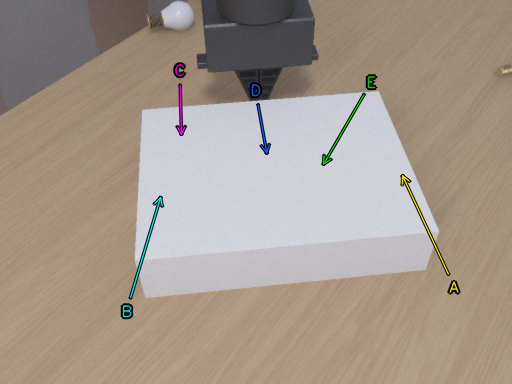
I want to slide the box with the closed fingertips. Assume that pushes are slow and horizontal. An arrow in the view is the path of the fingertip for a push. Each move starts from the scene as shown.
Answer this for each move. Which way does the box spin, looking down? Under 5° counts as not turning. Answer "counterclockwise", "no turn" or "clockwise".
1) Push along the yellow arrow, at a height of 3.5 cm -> counterclockwise
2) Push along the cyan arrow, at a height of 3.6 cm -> clockwise
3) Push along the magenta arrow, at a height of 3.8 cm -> counterclockwise
